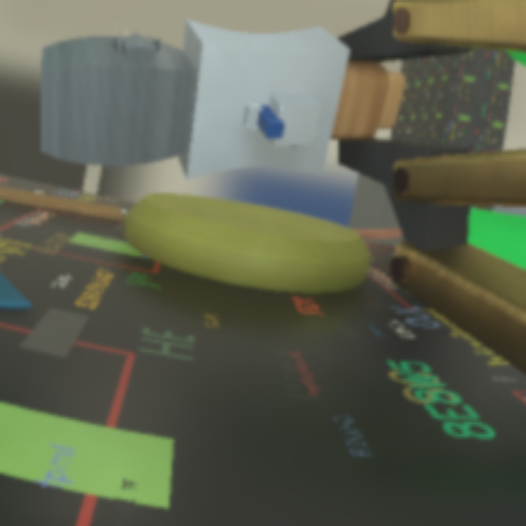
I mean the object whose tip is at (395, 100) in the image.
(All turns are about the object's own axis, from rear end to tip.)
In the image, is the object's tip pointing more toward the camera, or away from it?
Away

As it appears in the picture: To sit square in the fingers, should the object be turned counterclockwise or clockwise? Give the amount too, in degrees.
25° counterclockwise
